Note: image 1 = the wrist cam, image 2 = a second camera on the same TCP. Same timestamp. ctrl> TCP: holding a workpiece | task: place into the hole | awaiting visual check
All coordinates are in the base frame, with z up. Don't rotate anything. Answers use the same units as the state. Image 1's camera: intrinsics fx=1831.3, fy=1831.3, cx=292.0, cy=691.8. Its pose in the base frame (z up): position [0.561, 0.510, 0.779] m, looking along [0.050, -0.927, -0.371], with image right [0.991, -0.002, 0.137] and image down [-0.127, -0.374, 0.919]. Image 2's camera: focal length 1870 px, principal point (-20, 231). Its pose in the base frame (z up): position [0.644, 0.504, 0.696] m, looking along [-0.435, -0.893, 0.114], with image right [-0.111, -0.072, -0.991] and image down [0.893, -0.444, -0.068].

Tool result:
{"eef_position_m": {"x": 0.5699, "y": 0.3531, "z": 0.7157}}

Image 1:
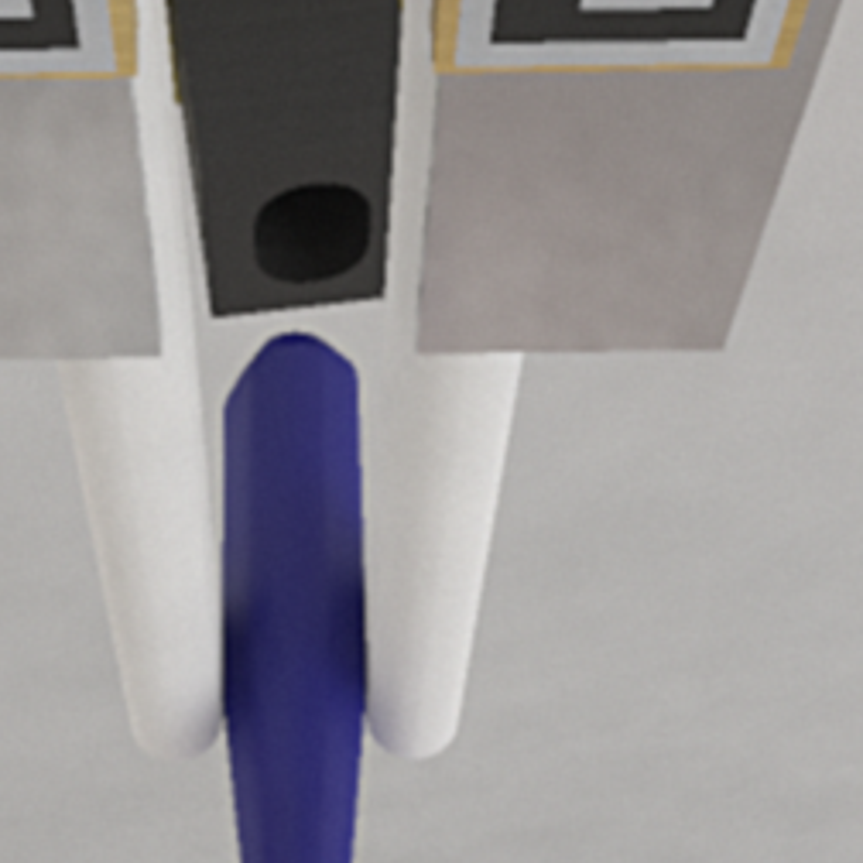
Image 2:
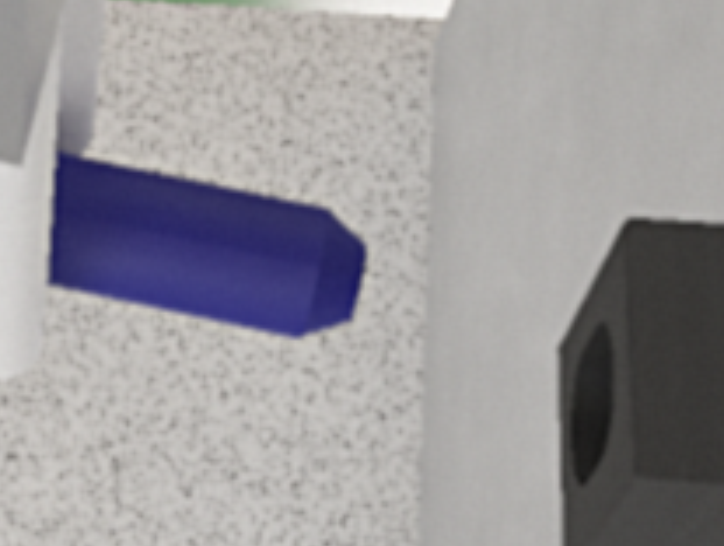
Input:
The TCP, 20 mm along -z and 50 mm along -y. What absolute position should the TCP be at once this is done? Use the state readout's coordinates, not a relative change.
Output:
{"x": 0.5699, "y": 0.3031, "z": 0.6957}
